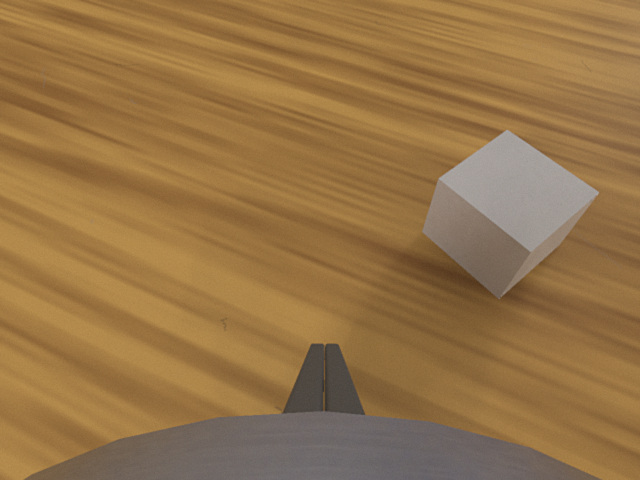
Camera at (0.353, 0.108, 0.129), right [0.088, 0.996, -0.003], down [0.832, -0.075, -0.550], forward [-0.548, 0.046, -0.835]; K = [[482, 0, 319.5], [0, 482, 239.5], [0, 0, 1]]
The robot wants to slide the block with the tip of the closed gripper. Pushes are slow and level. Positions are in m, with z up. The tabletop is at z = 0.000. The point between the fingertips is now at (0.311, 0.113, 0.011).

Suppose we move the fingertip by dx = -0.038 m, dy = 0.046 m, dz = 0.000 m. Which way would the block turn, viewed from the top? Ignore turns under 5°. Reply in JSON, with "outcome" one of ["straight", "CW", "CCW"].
{"outcome": "CW"}

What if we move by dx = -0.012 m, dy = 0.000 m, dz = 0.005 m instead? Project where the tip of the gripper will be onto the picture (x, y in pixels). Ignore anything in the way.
(320, 307)
